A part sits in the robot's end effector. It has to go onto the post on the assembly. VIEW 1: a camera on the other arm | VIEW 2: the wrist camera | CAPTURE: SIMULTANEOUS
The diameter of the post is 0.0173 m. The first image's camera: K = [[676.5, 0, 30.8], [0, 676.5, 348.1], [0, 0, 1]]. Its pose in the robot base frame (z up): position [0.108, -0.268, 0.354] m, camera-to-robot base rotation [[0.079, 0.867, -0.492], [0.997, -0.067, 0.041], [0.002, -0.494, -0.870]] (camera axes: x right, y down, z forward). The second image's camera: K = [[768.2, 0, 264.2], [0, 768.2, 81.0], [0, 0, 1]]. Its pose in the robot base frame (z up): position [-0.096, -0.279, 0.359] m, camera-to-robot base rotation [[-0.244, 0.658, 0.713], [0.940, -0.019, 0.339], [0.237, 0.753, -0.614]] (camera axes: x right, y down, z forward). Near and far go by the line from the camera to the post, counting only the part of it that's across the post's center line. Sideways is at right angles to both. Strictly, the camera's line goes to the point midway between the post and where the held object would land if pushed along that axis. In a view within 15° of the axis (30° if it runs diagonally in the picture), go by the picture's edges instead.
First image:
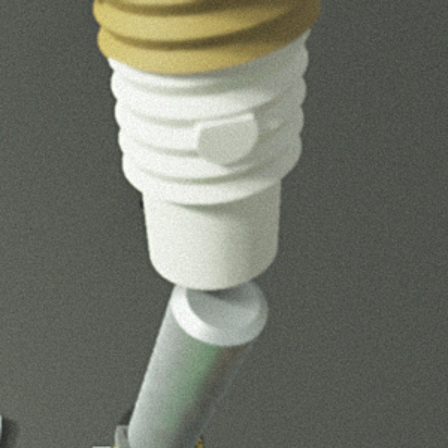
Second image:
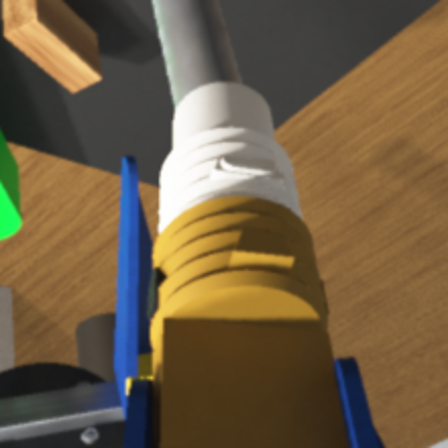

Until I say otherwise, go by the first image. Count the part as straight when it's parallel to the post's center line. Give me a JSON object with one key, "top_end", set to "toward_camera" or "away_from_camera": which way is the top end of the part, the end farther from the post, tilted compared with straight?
{"top_end": "away_from_camera"}

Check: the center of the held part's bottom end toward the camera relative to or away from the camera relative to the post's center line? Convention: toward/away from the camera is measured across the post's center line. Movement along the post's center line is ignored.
Away

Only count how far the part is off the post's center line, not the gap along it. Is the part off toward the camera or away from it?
away

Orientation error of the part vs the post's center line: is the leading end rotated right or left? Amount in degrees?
Right, 17 degrees

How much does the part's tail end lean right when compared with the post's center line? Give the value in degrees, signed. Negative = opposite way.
-17
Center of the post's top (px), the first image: (222, 298)
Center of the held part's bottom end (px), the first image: (212, 248)
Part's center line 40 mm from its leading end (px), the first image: (205, 22)
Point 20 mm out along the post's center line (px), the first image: (254, 225)
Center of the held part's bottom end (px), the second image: (223, 121)
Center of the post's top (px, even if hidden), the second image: (217, 127)
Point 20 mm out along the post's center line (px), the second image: (235, 198)
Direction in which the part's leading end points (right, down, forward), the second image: [-0.09, -0.56, 0.82]
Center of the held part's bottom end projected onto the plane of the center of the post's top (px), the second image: (219, 106)
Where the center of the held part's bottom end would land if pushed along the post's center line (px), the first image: (206, 263)

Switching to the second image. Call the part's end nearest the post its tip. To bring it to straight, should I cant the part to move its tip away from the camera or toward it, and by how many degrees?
Tip toward the camera, 17°

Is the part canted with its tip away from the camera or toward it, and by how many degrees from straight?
Tip away from the camera, 17°
